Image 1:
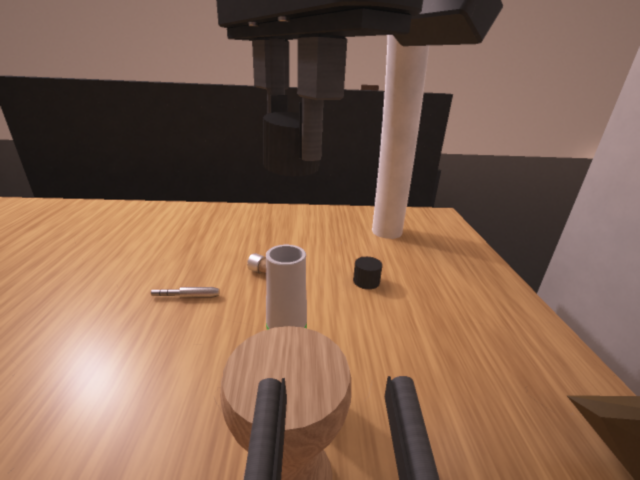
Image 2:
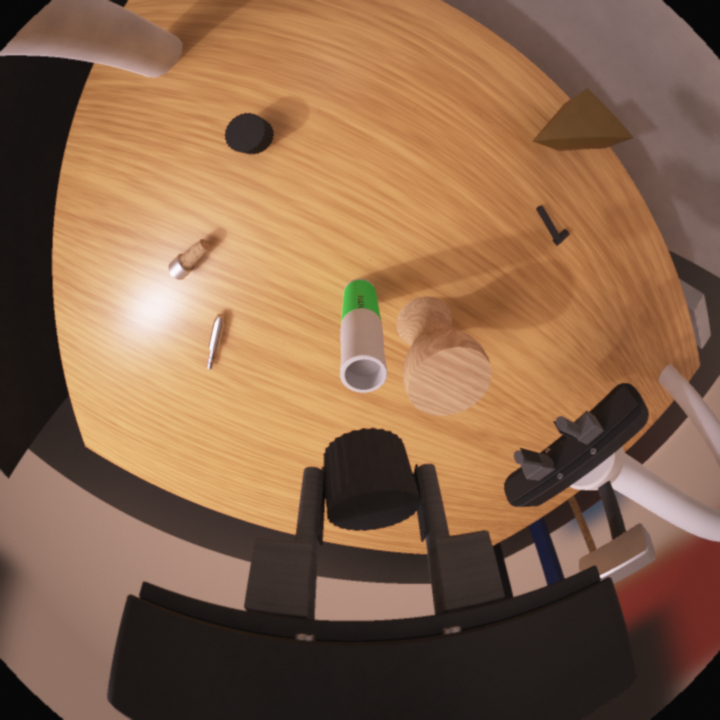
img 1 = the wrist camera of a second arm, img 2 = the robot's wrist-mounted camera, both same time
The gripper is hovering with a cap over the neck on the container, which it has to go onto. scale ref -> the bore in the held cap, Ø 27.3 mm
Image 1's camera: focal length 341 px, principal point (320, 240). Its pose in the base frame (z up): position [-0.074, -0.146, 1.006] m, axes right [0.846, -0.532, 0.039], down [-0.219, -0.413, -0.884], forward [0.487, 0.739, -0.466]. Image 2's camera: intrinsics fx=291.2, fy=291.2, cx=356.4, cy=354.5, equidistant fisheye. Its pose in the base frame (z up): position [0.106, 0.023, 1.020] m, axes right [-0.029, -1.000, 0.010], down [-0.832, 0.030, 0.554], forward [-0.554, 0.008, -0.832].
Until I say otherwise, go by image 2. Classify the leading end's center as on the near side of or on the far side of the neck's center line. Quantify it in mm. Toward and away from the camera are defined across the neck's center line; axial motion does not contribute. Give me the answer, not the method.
Near side, 4.4 mm
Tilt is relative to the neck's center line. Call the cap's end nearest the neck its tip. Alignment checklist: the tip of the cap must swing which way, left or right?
right
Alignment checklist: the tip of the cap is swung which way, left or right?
left
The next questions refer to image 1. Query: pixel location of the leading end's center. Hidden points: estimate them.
(291, 165)
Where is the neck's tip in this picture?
(286, 253)
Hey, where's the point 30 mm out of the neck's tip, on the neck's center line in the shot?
(285, 209)
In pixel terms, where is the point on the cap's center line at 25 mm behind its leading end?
(293, 119)
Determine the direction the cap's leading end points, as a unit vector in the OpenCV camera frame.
[-0.09, 0.83, 0.55]
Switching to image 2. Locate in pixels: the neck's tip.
(363, 375)
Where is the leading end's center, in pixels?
(364, 454)
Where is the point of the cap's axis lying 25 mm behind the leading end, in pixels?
(374, 512)
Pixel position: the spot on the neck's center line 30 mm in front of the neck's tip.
(365, 415)
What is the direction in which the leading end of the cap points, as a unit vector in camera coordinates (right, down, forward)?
[-0.12, -0.55, 0.83]
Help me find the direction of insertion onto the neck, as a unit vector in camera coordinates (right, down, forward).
[-0.01, -0.55, 0.83]
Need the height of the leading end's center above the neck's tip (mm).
55.9 mm
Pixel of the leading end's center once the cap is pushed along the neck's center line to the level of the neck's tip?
(361, 368)
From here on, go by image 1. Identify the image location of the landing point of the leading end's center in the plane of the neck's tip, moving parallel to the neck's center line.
(291, 251)
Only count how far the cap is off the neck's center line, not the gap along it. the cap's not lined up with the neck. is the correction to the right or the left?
to the left
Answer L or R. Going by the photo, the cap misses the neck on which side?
R
